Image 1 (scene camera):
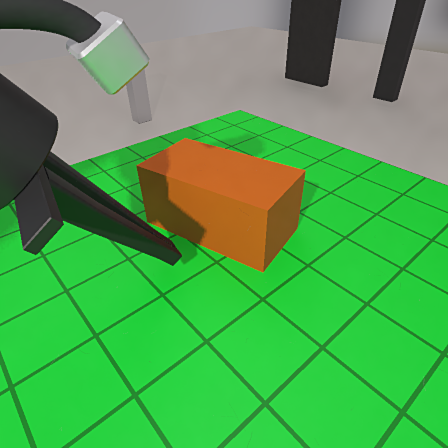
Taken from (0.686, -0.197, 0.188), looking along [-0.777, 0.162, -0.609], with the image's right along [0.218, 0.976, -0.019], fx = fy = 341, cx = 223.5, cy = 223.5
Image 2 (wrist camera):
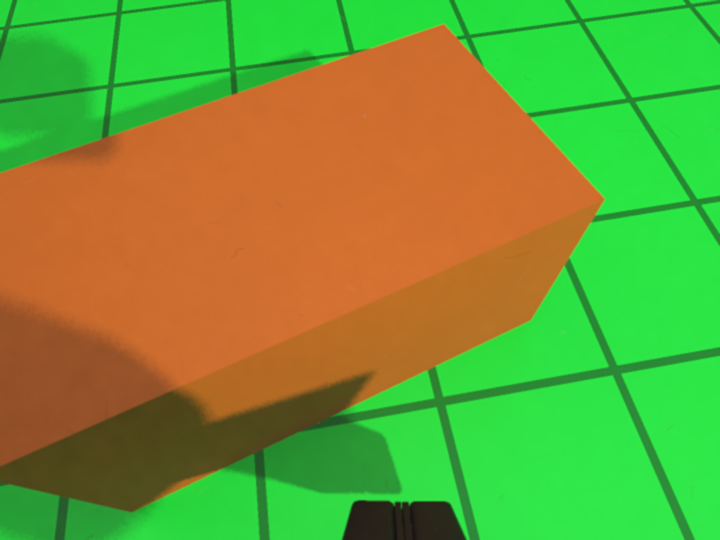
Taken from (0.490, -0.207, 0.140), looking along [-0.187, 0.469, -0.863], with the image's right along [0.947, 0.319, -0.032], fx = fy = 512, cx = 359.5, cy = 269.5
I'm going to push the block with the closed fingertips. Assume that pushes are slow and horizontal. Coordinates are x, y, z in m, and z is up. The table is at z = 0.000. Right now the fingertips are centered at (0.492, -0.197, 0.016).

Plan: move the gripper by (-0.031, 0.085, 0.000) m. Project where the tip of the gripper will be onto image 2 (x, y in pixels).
(382, 196)

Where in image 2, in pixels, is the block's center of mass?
(289, 265)

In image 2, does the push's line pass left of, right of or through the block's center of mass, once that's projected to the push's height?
Right of it

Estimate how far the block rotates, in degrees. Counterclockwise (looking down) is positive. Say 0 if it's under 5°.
43
